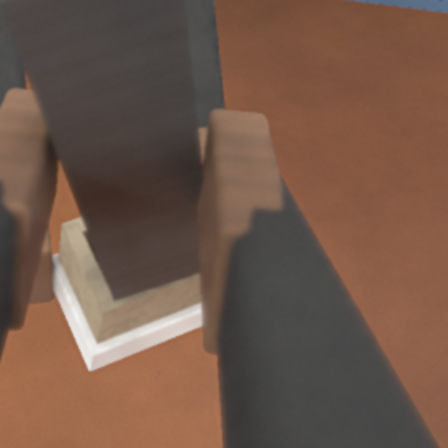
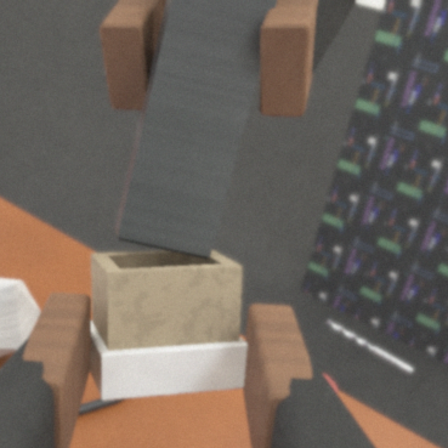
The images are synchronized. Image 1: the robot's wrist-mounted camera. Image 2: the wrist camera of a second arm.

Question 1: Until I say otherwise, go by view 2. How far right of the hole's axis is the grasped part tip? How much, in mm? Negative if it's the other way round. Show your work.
Tip at (160,245), hole at (163,259)
Gap along the axis ≈ 2.1 mm
Pushed straight in, it lands at (159,255)
Its miss has a component of 3.1 px left
Scale that way ≈ 5.04 px/mm
Offset = 3.1 / 5.04 = 0.6 mm
=> -0.6
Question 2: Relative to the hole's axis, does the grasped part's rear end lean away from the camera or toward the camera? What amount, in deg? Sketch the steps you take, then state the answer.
If it were straight, the grasped part would be seen about 80° from end-on
It's seen about 82° from end-on
Its rear end leans 82 - 80 = 2° away from the camera, so its tip points toward the camera
=> 2° away
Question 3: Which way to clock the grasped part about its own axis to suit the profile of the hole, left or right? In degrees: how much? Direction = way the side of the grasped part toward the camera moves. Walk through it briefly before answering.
Across its tip, its midline runs from (118,236) to (201,254)
Matched to the hole, that would run from (119,237) to (199,253)
So it's rolled about 8° left
=> 8° right
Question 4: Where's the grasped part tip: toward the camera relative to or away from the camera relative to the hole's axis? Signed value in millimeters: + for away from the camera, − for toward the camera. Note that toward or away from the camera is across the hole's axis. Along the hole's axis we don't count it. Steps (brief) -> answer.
View 2: tip at (160,245), hole at (163,259)
View 1: tip at (154,257), hole at (145,243)
Let g be the gap along the axis, d the offset away from view 2's camera, and s the offset to the right in view 2
s ≈ -0.6 mm
In view 2 it looks 2.8 mm out along the axis: 0.98 g + 0.2 d = 2.8
In view 1 it looks -2.0 mm out along the axis: 0.47 g - 0.81 d - 0.35 s = -2.0
Solving: g = 2.1 mm, d = 3.9 mm
=> 3.9
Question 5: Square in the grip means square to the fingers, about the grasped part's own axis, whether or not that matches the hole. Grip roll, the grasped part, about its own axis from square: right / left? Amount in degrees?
22° right
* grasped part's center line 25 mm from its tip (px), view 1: (138,195)
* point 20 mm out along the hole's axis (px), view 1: (159,187)
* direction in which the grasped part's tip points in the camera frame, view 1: [0.16, 0.55, 0.82]
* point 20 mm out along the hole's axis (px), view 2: (164,155)
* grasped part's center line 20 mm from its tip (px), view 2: (184,146)
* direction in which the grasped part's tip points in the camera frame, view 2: [-0.22, 0.95, 0.22]
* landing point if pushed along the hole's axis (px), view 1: (152,262)
